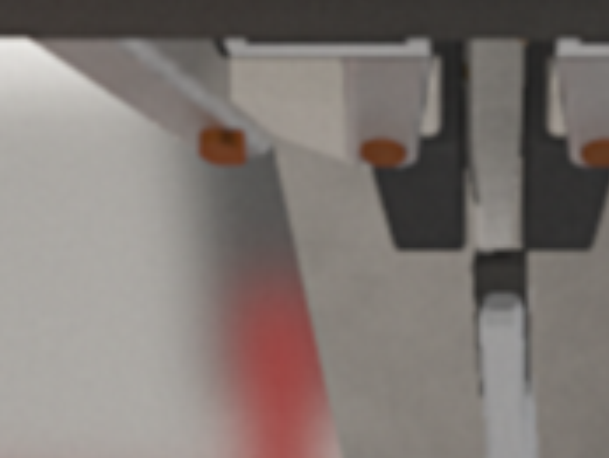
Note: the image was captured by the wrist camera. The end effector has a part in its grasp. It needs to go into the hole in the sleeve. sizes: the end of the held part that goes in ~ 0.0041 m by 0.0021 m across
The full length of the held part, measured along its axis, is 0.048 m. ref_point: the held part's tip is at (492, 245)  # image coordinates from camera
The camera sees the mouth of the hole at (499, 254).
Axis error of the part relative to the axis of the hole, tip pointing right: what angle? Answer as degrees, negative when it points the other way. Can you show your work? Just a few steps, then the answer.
Tip at (492, 245)
20 mm back along its center line: (492, 72)
If it were straight, that would be at (483, 72)
The difference has a component of 9.0 px right
At about 8.76 px/mm, that's 9.0 / 8.76 = 1.0 mm
Its rear end leans asin(1.0 / 20) = 3° that way, so its tip points left
So: -3

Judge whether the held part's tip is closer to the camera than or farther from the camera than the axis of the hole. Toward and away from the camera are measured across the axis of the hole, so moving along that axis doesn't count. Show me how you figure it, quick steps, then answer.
Tip at (492, 245), hole at (499, 254)
Gap along the axis ≈ 8.5 mm
Pushed straight in, it lands at (496, 308)
Its miss has a component of 53.0 px closer to the camera
Scale that way ≈ 3.0 px/mm
Offset = 53.0 / 3.0 = 17.7 mm
So: closer

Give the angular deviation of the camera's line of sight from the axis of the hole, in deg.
68

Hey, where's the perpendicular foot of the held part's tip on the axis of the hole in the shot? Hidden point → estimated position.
(496, 196)
